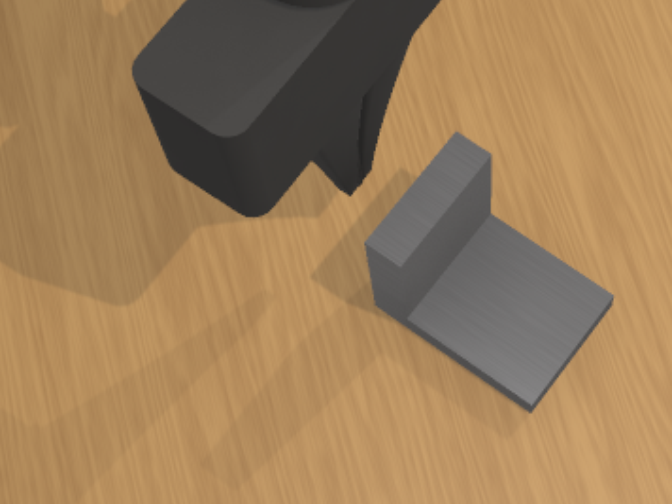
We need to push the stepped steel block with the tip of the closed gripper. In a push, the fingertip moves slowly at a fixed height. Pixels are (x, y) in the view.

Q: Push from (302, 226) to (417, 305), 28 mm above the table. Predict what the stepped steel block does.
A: It slides, and turns counterclockwise by about 30° (seen from above).

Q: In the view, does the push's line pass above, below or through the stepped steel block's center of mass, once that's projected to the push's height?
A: Below it

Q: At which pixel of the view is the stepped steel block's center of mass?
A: (462, 263)

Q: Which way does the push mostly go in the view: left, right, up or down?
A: right
